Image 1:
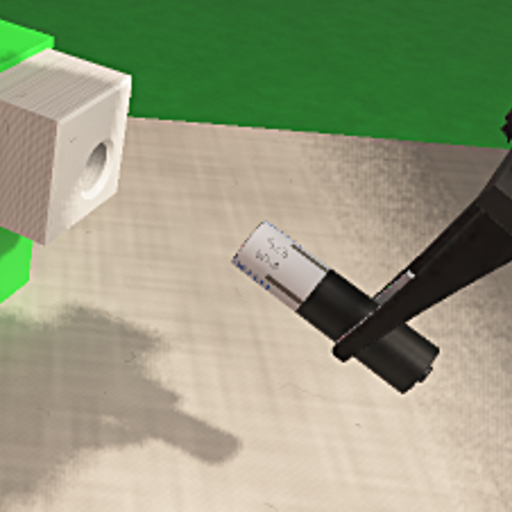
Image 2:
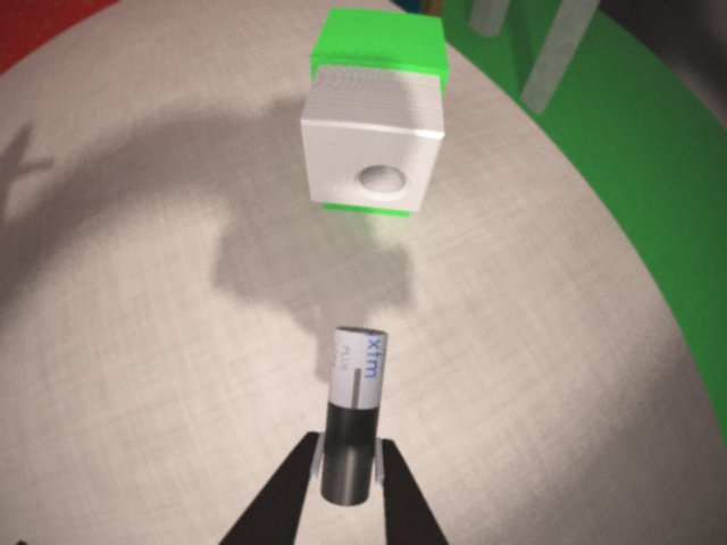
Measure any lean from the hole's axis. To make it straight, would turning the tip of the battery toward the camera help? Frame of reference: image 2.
No
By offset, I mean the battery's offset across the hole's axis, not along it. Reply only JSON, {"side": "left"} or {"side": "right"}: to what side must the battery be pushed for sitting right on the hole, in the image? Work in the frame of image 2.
{"side": "right"}
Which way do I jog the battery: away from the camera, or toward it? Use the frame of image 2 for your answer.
toward
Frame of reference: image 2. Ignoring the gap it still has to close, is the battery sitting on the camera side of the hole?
No
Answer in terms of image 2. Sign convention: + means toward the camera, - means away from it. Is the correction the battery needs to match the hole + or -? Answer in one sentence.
The correction is +.
